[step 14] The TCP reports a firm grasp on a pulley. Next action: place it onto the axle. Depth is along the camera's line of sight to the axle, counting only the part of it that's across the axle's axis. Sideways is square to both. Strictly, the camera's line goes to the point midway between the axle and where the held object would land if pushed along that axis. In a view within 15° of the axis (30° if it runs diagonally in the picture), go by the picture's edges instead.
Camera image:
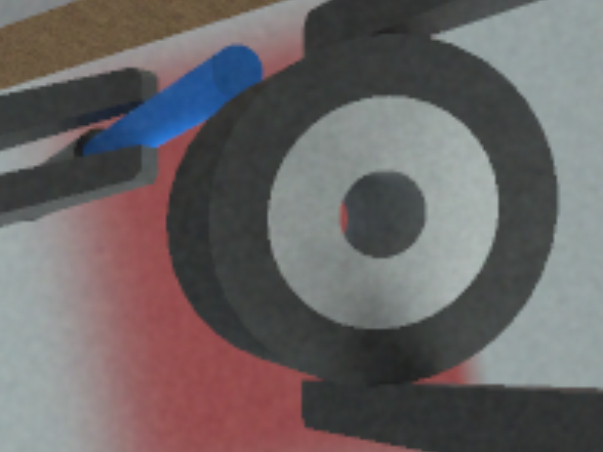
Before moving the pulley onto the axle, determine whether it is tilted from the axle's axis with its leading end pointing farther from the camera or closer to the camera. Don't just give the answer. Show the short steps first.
If it were straight, the pulley would be seen about 31° from end-on
It's seen about 21° from end-on
Its back end leans 31 - 21 = 10° closer to the camera, so its leading end points farther from the camera
Answer: Farther
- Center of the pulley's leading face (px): [310, 220]
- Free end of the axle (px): [237, 72]
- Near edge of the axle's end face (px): [214, 81]
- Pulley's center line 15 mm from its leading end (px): [363, 216]
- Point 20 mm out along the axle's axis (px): [321, 20]
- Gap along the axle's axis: 9.6 mm
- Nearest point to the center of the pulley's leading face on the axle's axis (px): [274, 49]
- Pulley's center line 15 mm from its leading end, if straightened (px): [385, 202]
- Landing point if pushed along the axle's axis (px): [271, 230]
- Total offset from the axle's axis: 21.4 mm
